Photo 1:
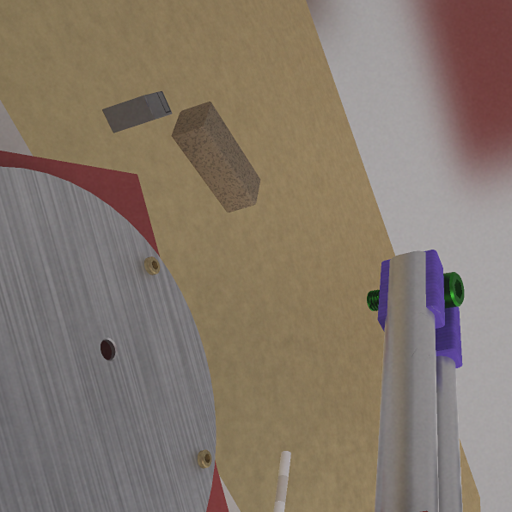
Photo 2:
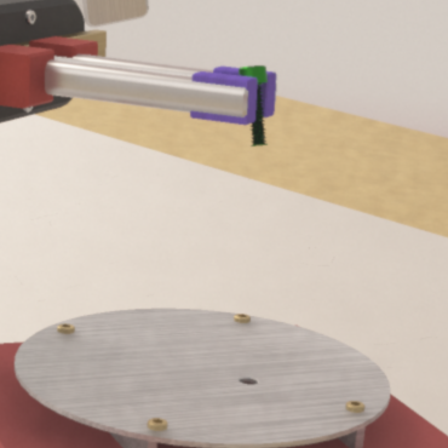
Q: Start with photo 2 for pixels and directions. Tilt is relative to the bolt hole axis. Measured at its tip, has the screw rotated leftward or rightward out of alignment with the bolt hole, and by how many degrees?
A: Rightward, 11°
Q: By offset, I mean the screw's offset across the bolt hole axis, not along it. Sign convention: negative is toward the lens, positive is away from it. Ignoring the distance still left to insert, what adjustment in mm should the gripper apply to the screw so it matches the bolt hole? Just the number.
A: 3.2
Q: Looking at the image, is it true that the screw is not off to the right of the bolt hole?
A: Yes
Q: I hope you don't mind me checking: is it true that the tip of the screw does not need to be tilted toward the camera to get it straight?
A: Yes
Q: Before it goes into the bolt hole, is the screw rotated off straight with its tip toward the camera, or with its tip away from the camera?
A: It's rotated with its tip toward the camera.
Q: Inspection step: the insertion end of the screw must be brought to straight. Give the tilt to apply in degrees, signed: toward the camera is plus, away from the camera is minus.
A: -11°
